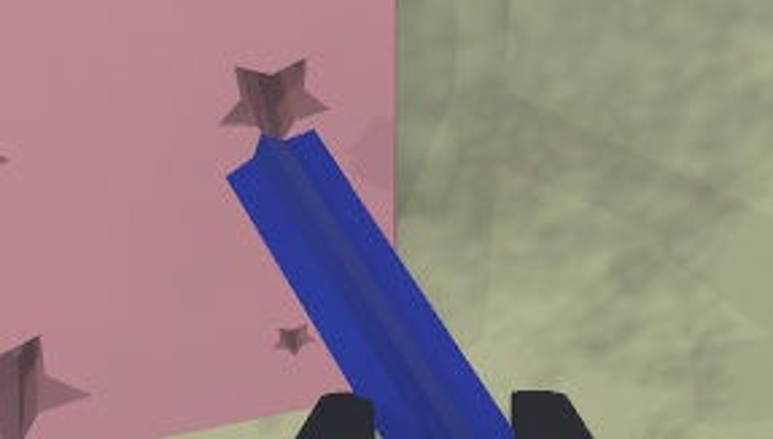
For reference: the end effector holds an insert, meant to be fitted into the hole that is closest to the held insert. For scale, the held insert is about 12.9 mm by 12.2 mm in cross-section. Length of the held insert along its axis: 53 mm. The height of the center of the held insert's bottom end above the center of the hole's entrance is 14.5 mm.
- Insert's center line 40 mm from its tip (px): [430, 410]

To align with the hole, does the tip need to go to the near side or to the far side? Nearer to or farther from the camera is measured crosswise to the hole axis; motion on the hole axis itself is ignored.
Far side

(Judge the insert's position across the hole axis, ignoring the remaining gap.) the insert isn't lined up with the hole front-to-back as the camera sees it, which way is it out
forward, toward the camera

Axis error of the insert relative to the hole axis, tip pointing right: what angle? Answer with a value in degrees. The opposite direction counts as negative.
-13

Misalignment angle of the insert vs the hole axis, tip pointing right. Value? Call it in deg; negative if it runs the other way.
-13
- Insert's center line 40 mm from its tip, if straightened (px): [338, 391]
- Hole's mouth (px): [274, 103]
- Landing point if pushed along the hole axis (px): [255, 98]
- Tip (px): [273, 161]

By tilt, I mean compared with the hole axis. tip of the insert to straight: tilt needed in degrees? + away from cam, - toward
+17°

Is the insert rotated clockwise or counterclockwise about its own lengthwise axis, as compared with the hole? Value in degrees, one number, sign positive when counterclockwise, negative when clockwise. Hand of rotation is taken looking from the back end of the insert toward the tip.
-21

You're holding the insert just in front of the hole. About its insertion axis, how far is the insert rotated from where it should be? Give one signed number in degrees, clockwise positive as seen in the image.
+21°
